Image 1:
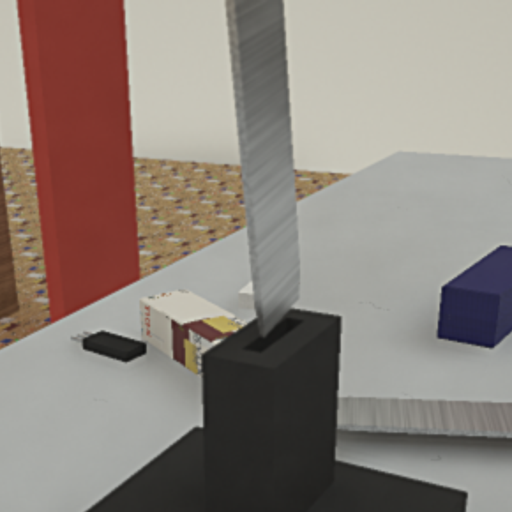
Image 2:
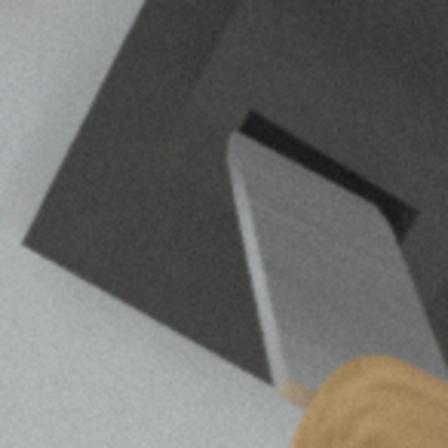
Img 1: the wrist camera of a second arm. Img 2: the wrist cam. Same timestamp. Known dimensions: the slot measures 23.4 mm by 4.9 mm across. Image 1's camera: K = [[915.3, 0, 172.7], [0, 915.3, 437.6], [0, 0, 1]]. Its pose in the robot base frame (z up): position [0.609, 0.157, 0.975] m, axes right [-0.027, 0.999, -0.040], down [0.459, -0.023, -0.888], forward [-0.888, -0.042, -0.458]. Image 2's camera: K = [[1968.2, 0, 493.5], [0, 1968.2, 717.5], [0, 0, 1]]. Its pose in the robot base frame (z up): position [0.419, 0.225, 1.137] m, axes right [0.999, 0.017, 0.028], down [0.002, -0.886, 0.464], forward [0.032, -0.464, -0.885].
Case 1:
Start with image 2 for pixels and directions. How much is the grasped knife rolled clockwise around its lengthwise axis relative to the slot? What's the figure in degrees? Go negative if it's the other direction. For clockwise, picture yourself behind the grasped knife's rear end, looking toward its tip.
-1
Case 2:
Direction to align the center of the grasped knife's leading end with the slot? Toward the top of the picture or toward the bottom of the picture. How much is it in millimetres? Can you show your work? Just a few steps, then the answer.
Tip at [303, 172], slot at [326, 179]
Gap along the axis ≈ 3.4 mm
Pushed straight in, it lands at [305, 166]
Its miss has a component of 13.1 px toward the top of the picture
Scale that way ≈ 8.47 px/mm
Offset = 13.1 / 8.47 = 1.5 mm
So: 1.5 mm down
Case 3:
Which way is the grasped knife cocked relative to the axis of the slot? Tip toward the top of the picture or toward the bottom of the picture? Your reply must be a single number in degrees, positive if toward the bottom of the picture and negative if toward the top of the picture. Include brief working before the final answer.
Tip at [303, 172]
50 mm back along its center line: [353, 332]
If it were straight, that would be at [273, 286]
The difference has a component of 49.1 px toward the bottom of the picture
At about 10.19 px/mm, that's 49.1 / 10.19 = 4.8 mm
Its rear end leans asin(4.8 / 50) = 6° that way, so its tip points toward the top of the picture
So: -6
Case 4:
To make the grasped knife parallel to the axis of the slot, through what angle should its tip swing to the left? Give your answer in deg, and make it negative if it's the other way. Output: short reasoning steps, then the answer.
Tip at [303, 172]
50 mm back along its center line: [353, 332]
If it were straight, that would be at [273, 286]
The difference has a component of 77.2 px to the right
At about 10.38 px/mm, that's 77.2 / 10.38 = 7.4 mm
Its rear end leans asin(7.4 / 50) = 9° that way, so its tip points to the left
So: -9
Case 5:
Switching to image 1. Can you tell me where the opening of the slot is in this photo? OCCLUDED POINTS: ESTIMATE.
[274, 334]
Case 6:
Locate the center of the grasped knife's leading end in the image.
[280, 316]
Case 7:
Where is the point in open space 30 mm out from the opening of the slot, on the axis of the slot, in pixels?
[276, 205]
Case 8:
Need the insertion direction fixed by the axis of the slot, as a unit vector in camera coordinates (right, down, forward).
[0.04, 0.89, 0.46]
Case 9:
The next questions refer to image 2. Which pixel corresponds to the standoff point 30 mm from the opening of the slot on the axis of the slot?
[313, 241]
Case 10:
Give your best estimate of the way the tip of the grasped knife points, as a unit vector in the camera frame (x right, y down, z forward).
[-0.18, -0.54, 0.82]
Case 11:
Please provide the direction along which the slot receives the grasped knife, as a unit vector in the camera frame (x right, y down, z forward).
[-0.03, -0.46, 0.89]
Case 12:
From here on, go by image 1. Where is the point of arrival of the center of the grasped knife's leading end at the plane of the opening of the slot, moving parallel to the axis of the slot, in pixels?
[280, 330]
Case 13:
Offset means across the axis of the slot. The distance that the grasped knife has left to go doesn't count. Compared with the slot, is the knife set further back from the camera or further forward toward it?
Further back
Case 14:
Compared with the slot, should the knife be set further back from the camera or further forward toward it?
Further forward
